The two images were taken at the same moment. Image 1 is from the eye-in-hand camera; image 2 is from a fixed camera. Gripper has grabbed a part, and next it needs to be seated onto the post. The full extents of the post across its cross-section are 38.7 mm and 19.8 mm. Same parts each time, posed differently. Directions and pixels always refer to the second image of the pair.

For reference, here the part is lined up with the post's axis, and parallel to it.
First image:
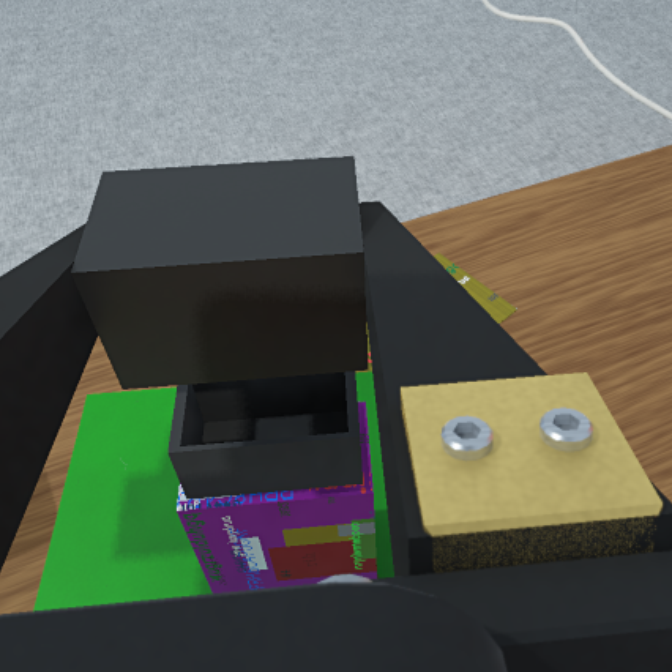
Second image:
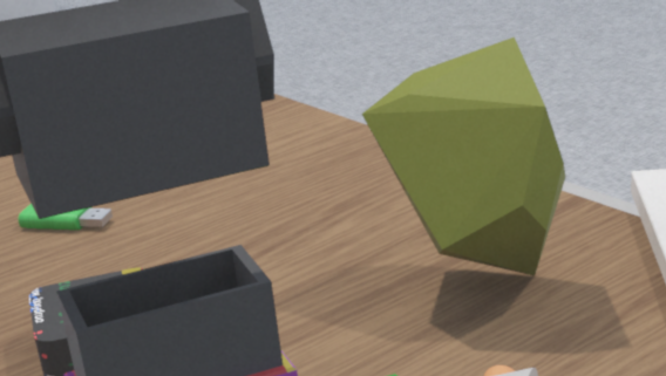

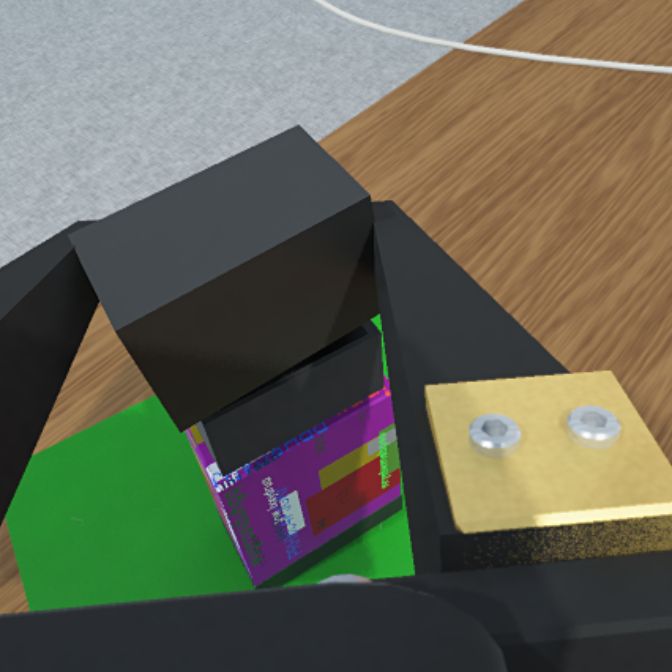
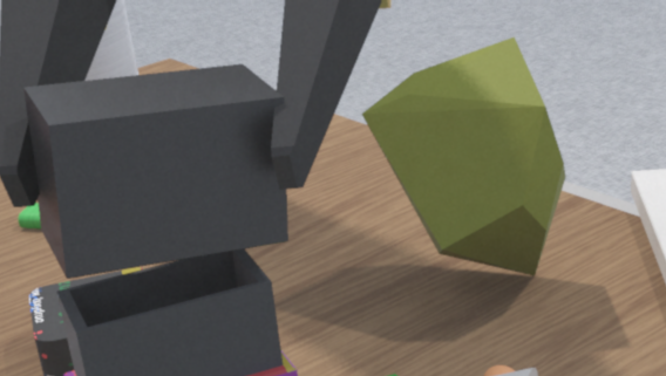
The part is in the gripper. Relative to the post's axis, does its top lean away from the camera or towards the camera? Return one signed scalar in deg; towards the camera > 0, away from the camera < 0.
-1
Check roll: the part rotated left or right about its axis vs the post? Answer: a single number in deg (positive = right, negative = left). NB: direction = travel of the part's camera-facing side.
1
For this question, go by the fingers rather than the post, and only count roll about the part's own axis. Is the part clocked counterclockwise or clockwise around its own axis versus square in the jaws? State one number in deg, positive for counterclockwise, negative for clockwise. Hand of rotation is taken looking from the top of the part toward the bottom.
28
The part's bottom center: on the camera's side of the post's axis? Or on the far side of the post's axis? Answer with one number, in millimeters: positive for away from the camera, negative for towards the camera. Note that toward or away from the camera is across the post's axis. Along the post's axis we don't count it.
3
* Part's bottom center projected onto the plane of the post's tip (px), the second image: (172, 278)
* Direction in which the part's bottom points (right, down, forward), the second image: [-0.02, 0.90, 0.43]
